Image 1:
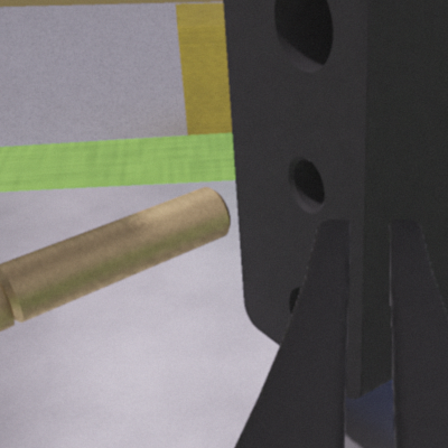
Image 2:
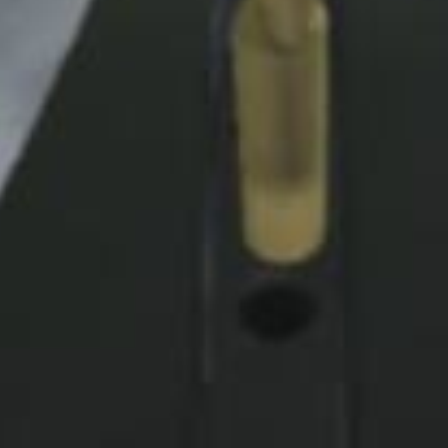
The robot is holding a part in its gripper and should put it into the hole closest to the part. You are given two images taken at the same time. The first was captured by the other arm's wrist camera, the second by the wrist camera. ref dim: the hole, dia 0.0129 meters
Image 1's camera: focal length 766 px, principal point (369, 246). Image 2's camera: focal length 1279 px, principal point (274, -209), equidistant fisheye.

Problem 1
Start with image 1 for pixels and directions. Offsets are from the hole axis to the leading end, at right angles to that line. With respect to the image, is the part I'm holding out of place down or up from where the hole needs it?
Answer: up
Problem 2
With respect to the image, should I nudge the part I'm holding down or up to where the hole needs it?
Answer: down
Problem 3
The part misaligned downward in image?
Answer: No
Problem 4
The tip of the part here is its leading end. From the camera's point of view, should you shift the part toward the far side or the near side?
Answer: The near side
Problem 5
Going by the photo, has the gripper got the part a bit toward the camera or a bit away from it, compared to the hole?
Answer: A bit away from the camera, 1.2 mm.
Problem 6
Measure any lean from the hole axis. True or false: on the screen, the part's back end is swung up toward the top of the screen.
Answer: False
